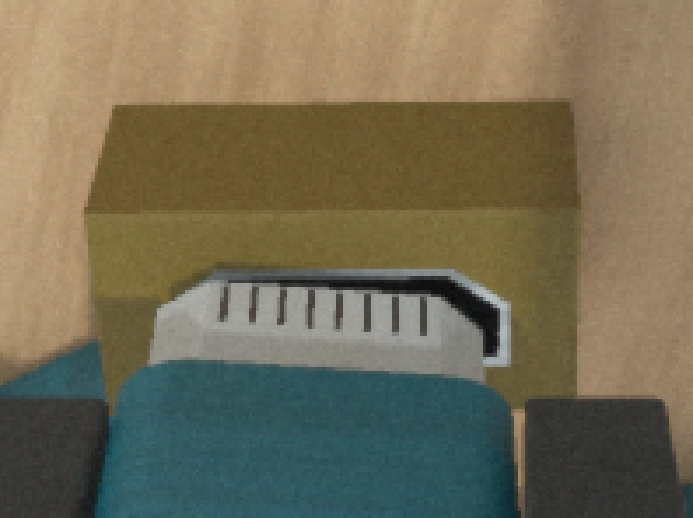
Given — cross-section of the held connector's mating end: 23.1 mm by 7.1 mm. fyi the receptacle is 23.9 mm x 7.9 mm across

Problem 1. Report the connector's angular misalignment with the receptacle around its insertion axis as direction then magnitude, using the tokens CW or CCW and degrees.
CW 8

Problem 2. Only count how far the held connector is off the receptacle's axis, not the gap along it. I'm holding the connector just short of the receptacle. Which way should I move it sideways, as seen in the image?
Right.

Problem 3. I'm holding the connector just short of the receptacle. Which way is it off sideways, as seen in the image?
Left.

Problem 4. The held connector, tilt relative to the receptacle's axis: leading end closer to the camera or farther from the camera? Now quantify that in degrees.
0°

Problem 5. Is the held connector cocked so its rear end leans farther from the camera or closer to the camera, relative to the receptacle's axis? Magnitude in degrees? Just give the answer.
0°

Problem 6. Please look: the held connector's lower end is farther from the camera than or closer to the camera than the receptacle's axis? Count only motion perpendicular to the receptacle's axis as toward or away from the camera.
closer

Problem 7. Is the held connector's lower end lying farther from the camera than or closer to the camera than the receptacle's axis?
closer

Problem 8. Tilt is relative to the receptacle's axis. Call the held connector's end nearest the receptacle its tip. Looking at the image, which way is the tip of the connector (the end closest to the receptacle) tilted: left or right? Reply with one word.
left

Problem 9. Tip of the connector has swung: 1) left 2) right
1

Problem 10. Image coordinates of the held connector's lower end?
(320, 324)

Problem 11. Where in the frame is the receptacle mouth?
(337, 318)

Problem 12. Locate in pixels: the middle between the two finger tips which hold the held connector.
(318, 453)

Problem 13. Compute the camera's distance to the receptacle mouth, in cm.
13.8 cm

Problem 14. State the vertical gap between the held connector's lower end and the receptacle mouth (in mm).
3 mm

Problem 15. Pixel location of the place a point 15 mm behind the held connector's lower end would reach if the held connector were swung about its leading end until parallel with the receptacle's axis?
(303, 500)

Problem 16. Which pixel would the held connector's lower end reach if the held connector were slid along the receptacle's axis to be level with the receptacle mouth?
(323, 297)
